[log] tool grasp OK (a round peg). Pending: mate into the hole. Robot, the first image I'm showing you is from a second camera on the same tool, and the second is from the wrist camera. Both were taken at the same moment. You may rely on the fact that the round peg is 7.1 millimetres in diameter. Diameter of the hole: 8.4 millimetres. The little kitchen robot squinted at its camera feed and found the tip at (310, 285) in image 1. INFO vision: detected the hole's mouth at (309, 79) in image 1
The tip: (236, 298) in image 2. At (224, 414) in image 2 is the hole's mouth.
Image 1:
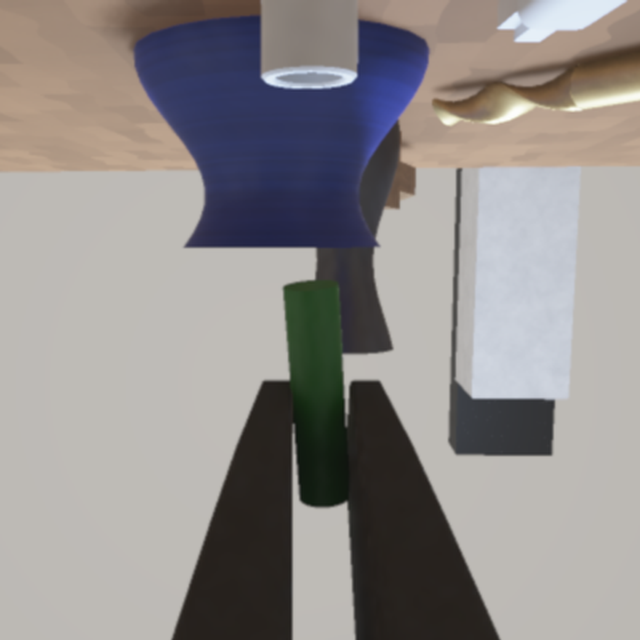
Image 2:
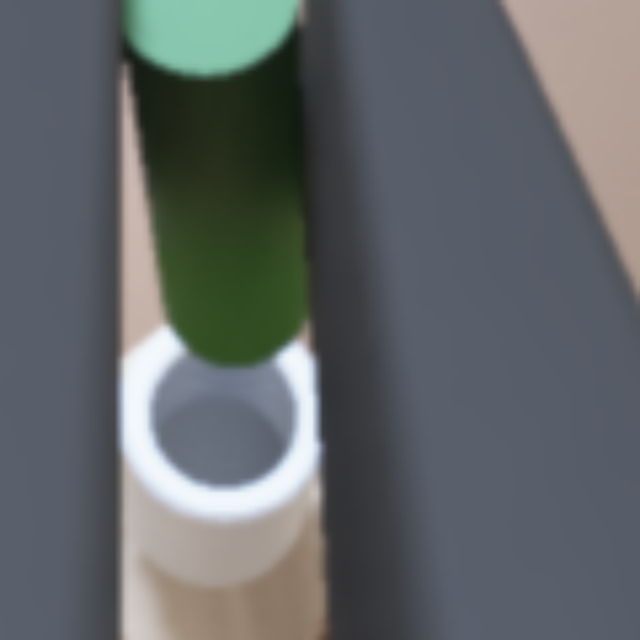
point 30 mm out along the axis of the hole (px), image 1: (308, 324)
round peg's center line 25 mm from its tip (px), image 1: (322, 466)
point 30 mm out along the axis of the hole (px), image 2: (244, 265)
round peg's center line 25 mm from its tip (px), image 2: (211, 47)
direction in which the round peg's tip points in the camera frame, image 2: [0.09, 0.54, 0.84]
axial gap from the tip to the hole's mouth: 25 mm
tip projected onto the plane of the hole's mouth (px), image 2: (220, 417)
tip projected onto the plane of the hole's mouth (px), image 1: (311, 79)
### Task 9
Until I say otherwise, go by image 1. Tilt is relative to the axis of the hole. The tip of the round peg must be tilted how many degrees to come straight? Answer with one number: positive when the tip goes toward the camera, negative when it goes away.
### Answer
-8.3°
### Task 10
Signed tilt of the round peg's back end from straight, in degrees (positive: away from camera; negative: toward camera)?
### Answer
+8.3°
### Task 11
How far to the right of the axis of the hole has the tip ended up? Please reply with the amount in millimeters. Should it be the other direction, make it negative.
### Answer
0
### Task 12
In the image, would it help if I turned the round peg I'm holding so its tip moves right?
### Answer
Yes
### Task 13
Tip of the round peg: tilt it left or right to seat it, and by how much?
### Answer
Right by 4.0°
